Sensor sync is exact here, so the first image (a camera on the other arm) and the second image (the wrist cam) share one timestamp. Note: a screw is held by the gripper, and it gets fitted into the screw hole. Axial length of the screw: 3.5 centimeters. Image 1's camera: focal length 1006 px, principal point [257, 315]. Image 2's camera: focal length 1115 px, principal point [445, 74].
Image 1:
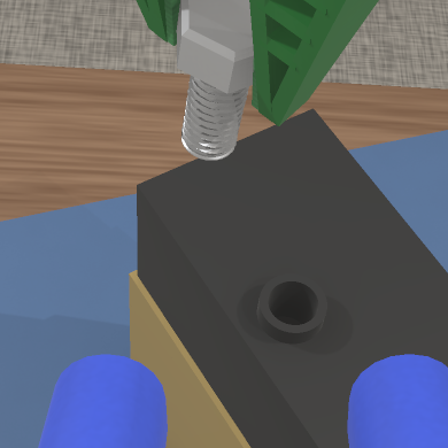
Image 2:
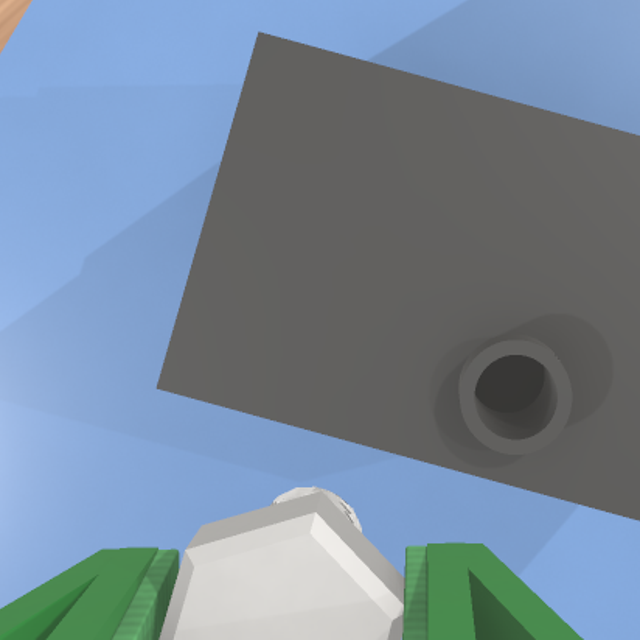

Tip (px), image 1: [208, 140]
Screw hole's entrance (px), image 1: [293, 302]
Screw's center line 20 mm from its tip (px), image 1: [221, 72]
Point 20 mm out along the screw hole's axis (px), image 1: [304, 258]
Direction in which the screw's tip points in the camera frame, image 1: [-0.17, 0.52, 0.84]
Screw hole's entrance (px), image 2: [516, 397]
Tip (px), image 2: [308, 541]
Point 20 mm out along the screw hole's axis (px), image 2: [528, 429]
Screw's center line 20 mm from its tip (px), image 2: [292, 597]
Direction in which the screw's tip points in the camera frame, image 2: [-0.05, 0.15, 0.99]
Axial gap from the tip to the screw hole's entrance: 44 mm
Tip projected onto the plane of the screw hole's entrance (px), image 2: [338, 441]
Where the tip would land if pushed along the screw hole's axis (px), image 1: [197, 252]
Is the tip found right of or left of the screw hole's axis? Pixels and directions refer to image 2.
Left
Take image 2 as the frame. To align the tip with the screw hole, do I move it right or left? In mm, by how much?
26 mm right
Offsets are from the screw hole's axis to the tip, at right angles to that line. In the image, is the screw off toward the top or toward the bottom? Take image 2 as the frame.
Bottom
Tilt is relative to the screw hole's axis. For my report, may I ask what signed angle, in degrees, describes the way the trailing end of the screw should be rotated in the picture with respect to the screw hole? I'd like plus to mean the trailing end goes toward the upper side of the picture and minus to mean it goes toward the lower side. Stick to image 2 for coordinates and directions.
-4.4°
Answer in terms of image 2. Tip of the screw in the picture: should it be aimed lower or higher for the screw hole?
higher
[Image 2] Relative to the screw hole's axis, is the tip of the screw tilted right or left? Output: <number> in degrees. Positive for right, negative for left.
-1.7
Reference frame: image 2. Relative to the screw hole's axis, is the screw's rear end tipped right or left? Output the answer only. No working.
Right
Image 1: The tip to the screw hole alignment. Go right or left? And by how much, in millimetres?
25 mm right
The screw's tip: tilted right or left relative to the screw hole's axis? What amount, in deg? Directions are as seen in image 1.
3.9° left
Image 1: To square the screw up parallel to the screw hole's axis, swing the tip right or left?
Right
